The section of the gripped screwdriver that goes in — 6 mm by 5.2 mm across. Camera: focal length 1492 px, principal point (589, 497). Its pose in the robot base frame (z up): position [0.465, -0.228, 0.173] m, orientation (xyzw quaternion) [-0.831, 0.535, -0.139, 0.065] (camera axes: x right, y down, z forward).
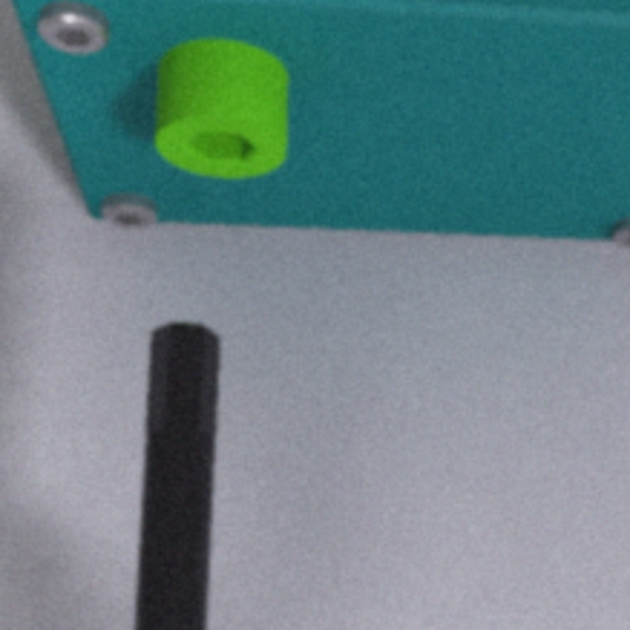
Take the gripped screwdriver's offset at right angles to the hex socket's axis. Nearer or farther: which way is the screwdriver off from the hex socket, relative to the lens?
Nearer
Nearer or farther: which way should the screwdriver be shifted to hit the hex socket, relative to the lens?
Farther
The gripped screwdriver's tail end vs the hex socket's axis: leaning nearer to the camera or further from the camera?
further
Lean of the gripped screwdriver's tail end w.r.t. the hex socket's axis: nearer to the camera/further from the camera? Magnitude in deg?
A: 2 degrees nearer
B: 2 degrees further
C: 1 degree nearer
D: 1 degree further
B
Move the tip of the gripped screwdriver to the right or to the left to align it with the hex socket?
right
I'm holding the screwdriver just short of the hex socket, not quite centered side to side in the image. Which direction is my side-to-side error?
Leftward.
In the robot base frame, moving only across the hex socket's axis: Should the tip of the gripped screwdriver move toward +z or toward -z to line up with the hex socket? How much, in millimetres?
7.8 mm -z
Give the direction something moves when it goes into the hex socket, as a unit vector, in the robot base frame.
[0.91, 0.42, 0.00]
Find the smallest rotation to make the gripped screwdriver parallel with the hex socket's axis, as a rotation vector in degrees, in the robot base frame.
[-1, 2, 1]
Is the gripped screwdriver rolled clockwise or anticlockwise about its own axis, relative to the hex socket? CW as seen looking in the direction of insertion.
clockwise
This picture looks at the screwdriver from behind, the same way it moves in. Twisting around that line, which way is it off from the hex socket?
Clockwise.
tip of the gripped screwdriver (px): (186, 330)
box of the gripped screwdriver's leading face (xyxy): [153, 320, 219, 340]
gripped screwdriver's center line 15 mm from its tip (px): (177, 494)
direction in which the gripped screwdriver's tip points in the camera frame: [-0.01, -0.98, 0.22]
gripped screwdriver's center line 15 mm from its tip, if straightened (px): (179, 493)
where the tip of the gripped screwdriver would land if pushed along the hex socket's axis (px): (195, 107)
